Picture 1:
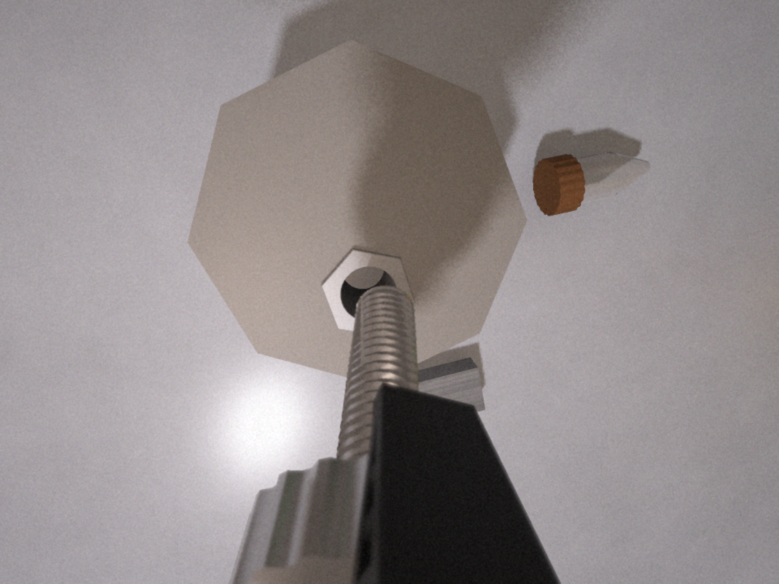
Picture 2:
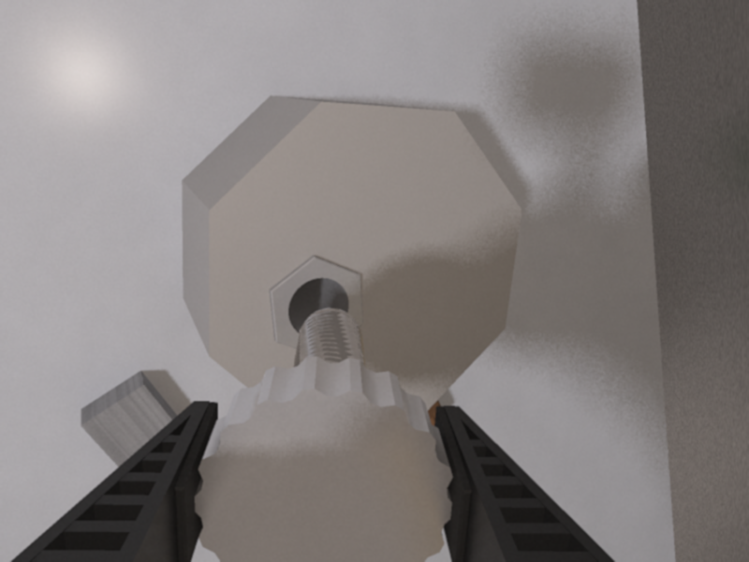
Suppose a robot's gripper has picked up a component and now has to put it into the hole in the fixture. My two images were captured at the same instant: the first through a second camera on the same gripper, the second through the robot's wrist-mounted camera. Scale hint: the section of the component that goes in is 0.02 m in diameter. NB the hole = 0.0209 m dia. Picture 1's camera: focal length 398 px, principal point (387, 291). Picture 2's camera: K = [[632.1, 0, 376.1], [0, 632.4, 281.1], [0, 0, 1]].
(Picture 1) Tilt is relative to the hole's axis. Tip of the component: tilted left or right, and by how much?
Right by 12°
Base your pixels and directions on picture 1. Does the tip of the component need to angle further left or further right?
Further left
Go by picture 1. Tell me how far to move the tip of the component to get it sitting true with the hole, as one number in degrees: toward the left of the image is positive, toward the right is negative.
12°
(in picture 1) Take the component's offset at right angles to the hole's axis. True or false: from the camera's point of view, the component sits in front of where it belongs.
False
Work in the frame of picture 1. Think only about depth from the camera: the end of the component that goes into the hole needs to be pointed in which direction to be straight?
Away from the camera
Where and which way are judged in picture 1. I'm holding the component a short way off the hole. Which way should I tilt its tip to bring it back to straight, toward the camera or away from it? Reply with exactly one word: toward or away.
away
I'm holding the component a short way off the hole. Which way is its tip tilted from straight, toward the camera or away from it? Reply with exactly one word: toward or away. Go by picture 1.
toward
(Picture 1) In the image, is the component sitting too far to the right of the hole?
Yes
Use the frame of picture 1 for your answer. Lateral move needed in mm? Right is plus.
-4.2 mm
